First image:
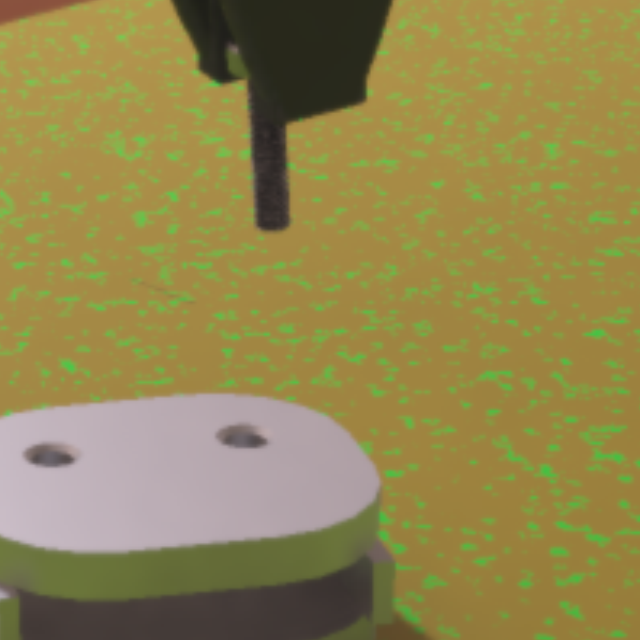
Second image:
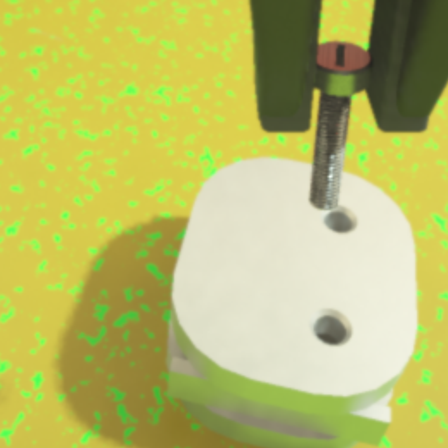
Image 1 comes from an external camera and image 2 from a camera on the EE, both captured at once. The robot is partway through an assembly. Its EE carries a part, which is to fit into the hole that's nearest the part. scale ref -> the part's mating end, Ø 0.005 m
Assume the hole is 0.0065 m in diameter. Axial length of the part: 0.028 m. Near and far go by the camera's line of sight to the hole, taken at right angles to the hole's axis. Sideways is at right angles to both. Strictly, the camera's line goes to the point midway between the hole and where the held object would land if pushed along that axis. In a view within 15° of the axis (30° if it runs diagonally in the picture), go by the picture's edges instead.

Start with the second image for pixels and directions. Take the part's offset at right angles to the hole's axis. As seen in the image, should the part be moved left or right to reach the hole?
Right
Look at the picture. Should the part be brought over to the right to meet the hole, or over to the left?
right
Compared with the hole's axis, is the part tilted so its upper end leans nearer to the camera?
no
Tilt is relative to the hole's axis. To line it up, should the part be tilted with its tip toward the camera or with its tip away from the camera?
Tilt it 4° with its tip away from the camera.
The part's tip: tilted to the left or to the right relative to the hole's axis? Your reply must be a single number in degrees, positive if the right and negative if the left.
7
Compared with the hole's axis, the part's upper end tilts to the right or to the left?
left
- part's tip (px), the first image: (272, 225)
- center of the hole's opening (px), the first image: (245, 436)
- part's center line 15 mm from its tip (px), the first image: (267, 126)
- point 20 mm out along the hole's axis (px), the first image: (246, 309)
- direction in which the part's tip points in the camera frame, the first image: [0.16, 0.88, 0.45]
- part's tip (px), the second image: (323, 201)
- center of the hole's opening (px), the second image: (330, 327)
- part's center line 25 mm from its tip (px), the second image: (338, 72)
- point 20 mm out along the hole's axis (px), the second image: (352, 263)
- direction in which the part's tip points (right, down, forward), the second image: [0.00, 0.84, 0.54]
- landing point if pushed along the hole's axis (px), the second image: (290, 323)
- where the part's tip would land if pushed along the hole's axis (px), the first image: (270, 457)
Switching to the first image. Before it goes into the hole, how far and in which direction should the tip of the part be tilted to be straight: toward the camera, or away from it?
7° toward the camera
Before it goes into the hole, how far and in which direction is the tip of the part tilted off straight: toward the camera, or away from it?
7° away from the camera
